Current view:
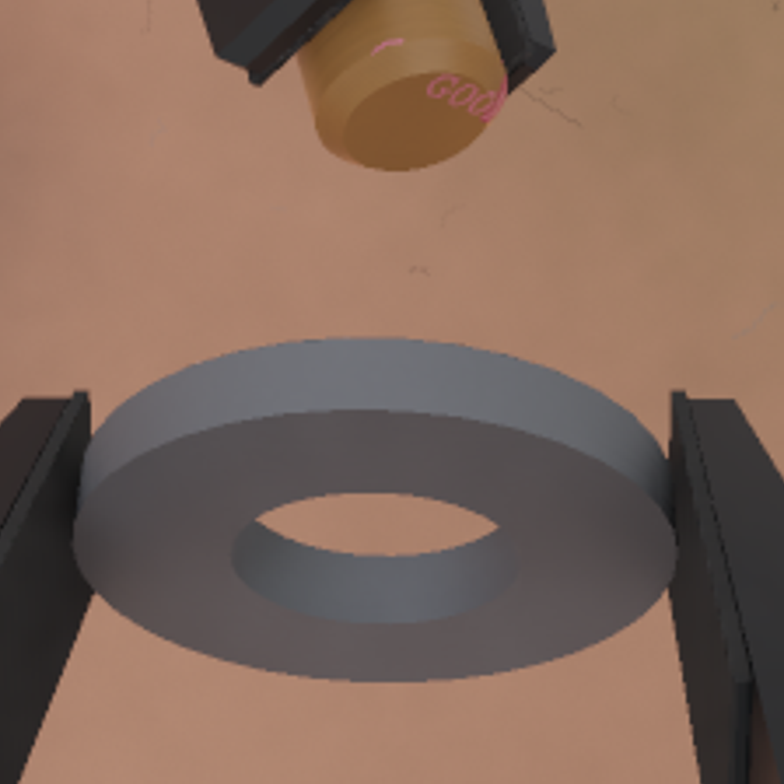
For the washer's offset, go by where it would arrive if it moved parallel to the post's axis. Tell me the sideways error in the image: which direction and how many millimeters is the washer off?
Left, 11.2 mm
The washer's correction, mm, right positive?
11.2 mm
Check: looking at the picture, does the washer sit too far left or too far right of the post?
Too far left
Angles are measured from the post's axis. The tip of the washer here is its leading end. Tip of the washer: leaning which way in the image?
Right
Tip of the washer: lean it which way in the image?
Left
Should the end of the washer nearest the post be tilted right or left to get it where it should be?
left
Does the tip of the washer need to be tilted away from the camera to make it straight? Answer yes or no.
no
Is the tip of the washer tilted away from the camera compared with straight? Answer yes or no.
yes
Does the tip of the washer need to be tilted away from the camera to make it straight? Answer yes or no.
no
